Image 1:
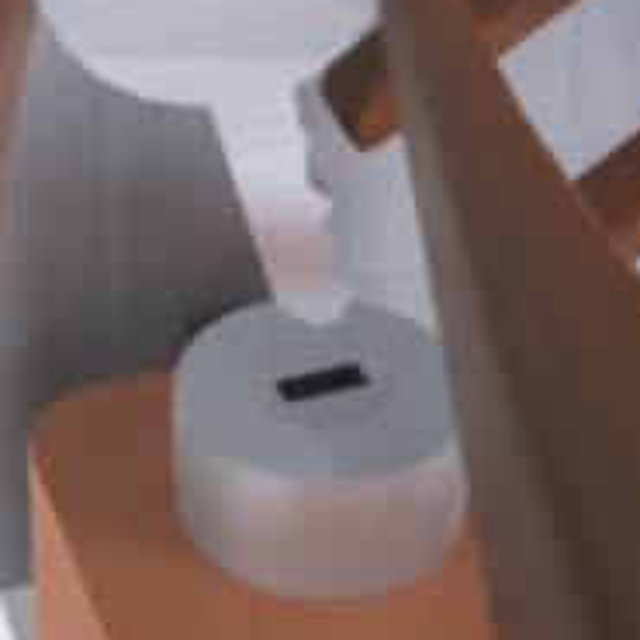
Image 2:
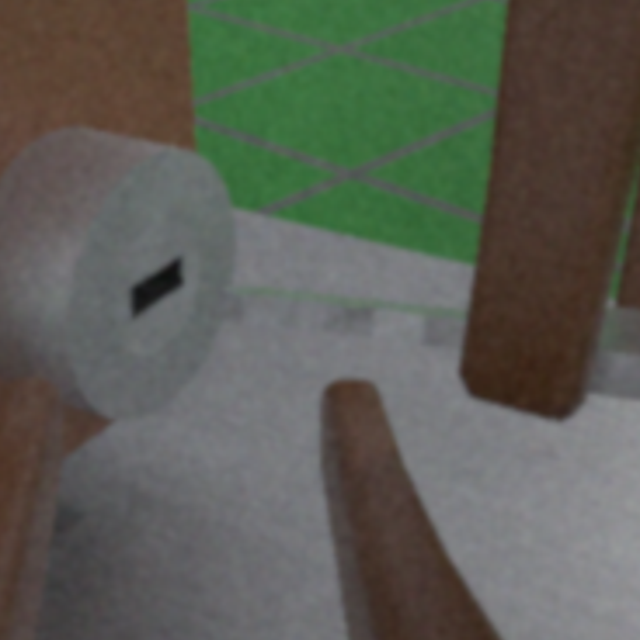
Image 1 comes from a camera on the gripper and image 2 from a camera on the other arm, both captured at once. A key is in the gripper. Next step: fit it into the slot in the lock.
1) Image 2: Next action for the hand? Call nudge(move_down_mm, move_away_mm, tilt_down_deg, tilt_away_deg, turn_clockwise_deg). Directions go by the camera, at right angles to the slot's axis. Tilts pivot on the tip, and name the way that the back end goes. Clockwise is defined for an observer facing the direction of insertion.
nudge(0.3, 0.2, 8, -14, -20)
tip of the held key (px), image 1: (325,312)
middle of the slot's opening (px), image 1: (322,383)
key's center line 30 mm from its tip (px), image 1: (233,25)
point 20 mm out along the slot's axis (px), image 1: (327,184)
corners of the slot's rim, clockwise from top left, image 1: (272,381), (356,362), (372,384), (286,404)
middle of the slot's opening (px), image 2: (156,286)
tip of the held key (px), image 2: (223,301)
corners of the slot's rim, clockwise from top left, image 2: (129,288), (181,254), (183,285), (131,320)
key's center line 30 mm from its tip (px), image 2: (561,341)
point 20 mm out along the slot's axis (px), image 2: (343,338)
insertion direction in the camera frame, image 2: [-0.81, -0.23, 0.54]
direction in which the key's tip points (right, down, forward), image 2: [-0.94, -0.11, 0.31]
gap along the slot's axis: 7.5 mm
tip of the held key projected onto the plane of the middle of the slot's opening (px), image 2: (156,283)
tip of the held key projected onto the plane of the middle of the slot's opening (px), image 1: (323,385)
